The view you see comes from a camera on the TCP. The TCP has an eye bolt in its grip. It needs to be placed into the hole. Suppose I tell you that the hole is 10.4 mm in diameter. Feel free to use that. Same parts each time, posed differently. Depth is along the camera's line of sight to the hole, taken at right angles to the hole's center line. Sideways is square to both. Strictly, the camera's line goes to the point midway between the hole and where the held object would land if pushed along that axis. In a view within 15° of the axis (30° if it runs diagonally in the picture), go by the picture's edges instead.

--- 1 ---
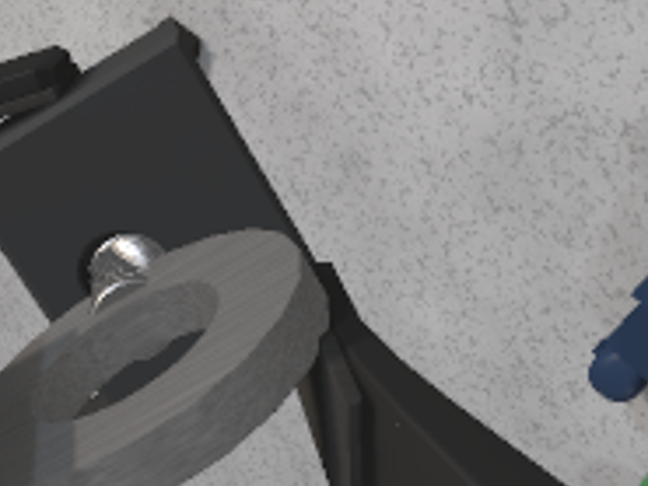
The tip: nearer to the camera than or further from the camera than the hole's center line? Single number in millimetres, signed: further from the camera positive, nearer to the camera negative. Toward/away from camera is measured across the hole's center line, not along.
-5

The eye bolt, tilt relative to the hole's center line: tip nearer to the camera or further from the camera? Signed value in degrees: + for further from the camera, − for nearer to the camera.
-3

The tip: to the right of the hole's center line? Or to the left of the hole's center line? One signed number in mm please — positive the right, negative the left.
2

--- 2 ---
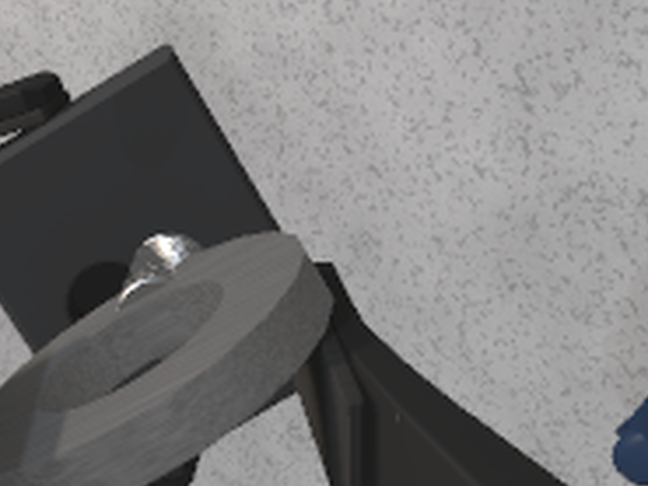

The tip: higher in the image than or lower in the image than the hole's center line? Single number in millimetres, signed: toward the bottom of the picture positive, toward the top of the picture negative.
-5

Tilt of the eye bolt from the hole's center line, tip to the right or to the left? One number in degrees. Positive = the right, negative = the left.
8

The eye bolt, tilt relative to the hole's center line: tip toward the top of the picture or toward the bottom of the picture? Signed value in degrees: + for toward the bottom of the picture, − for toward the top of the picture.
-8

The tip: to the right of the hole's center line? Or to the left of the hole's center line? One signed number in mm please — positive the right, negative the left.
8

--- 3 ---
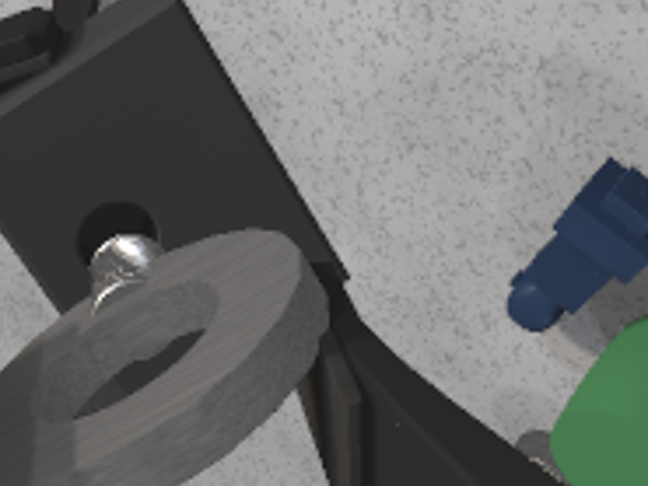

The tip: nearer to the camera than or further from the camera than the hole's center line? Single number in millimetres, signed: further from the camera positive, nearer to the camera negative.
0

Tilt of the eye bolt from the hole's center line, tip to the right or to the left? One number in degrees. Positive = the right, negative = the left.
7

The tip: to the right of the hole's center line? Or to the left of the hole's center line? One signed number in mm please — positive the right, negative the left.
0

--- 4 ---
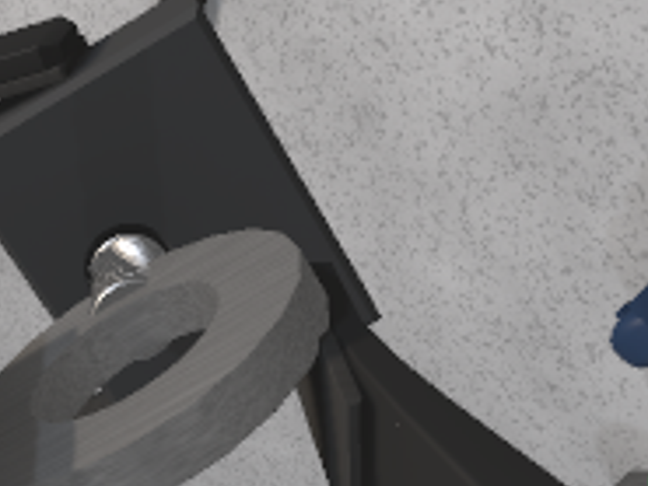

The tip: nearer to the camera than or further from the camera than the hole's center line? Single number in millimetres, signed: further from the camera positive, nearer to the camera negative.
0

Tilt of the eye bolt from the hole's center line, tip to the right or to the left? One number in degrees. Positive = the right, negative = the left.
0

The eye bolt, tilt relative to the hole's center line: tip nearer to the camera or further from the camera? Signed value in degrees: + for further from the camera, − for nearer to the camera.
0

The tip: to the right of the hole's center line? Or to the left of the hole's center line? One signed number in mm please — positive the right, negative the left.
0
